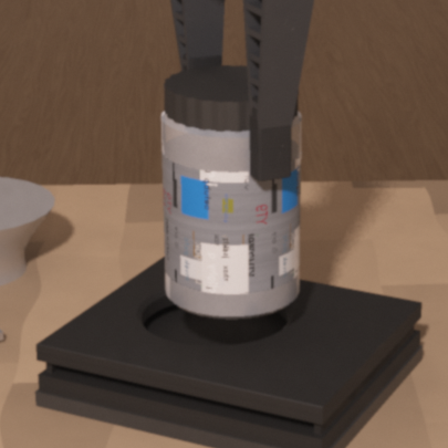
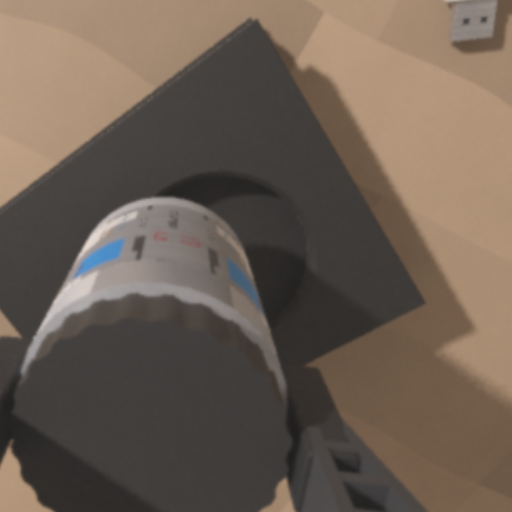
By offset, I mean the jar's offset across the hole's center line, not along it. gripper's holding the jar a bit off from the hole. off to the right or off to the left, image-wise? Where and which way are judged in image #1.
to the right

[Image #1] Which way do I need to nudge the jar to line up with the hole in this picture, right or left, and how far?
Left, 7.7 mm

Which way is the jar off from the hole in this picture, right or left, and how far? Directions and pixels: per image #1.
Right, 7.7 mm

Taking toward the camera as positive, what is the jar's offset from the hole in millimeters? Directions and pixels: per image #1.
17.6 mm

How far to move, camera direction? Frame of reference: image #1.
17.6 mm away from the camera.

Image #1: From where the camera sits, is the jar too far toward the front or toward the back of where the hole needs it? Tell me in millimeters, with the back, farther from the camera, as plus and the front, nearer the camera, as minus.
-17.6 mm
